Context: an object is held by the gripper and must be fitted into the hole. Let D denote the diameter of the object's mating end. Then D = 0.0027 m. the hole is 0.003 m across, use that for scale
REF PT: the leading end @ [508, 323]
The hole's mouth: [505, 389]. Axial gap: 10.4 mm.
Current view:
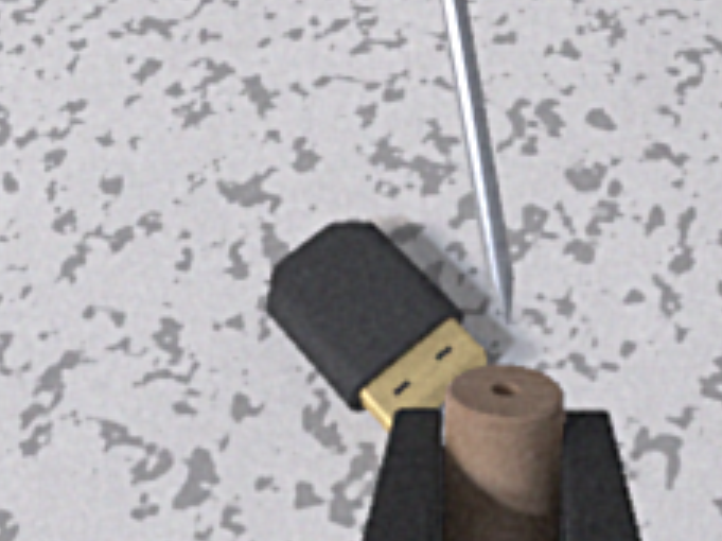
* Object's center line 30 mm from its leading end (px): [456, 16]
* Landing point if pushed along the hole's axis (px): [505, 427]
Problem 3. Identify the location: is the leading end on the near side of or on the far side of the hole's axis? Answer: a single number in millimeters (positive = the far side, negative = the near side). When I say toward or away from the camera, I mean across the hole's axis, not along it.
-7.8
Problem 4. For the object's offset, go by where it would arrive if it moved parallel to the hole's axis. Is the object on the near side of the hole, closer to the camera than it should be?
Yes
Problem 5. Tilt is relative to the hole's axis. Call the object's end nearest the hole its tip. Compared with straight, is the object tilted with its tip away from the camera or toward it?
It's tilted with its tip toward the camera.
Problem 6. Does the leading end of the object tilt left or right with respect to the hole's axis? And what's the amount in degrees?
Right, 12°
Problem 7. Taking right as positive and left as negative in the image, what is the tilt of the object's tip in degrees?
12°
